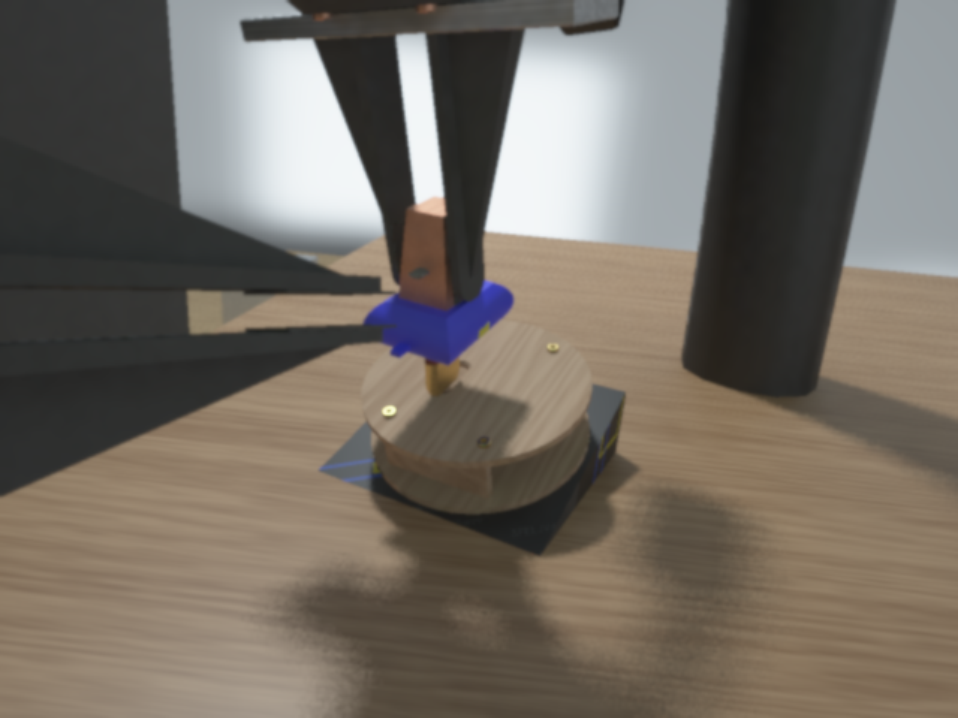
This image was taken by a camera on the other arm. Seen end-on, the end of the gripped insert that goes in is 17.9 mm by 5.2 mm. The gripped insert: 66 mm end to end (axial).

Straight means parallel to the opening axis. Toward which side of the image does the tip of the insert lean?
Left
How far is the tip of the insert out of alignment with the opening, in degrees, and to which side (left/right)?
4.6 degrees, left
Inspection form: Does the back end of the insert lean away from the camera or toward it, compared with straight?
The back end leans 2.5° away from the camera.
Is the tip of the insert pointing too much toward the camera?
Yes
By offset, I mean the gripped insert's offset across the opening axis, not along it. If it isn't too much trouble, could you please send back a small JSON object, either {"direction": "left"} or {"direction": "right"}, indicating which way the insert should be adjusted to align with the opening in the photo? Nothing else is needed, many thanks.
{"direction": "right"}
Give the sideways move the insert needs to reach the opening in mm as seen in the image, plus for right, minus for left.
+3 mm
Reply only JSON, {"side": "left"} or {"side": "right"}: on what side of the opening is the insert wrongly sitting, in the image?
{"side": "left"}
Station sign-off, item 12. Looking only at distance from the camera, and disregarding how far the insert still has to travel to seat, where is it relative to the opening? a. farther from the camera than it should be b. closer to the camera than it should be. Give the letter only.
b
